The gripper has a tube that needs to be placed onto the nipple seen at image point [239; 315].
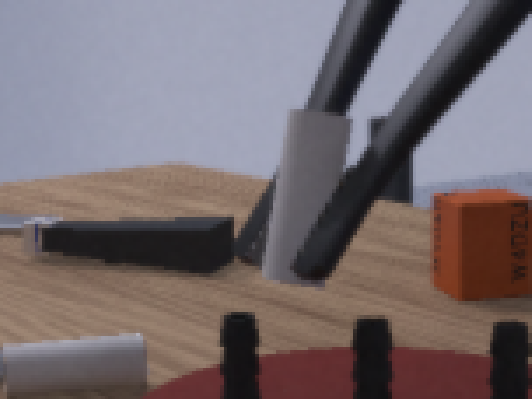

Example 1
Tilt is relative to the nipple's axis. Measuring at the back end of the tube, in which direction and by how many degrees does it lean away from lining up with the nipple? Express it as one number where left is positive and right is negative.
-10°

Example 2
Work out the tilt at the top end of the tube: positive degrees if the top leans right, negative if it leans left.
+10°

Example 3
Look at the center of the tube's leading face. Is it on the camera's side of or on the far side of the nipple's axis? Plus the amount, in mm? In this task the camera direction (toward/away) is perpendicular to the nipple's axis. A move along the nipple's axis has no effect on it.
Hard to tell from this view: somewhere between 15.0 mm to the camera's side and 3.0 mm to the camera's side. I'd look again from closer, or from another side.

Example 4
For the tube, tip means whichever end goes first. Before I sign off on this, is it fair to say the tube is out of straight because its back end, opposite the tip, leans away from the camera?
Yes

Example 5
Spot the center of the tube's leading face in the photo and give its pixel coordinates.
[293, 282]

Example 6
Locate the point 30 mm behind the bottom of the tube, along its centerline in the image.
[318, 128]

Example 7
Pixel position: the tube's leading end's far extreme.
[291, 280]

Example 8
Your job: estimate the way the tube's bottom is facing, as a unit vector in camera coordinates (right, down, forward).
[-0.16, 0.99, 0.05]

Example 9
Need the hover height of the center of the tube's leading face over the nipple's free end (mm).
7.8 mm

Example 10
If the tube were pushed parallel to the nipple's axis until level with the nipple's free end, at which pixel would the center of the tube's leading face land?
[293, 322]

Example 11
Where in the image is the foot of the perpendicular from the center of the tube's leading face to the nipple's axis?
[238, 277]

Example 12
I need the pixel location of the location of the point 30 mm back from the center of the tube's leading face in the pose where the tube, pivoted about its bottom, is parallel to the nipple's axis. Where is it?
[290, 127]
